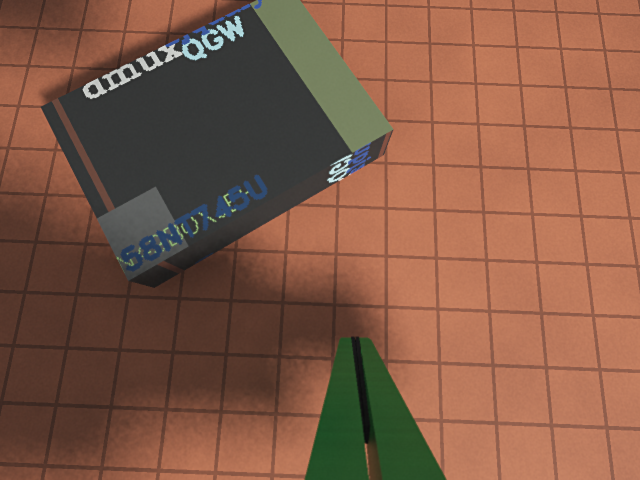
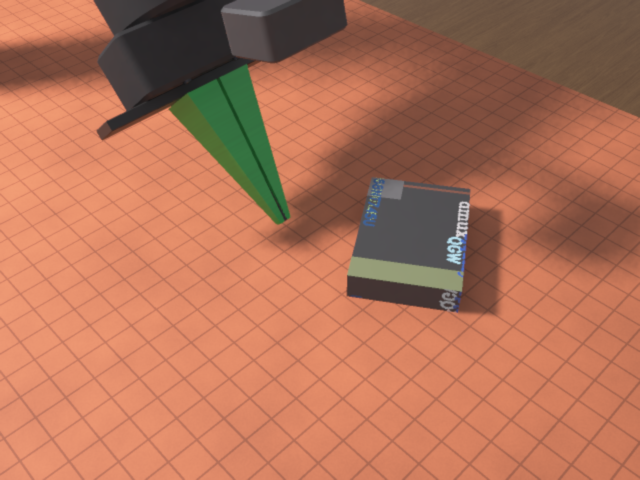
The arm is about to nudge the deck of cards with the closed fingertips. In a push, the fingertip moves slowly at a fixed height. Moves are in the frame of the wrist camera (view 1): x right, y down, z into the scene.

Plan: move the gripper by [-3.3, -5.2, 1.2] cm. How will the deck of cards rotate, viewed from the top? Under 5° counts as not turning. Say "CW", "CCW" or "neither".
neither

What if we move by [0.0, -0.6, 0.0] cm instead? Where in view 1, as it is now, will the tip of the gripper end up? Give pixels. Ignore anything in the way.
[354, 321]
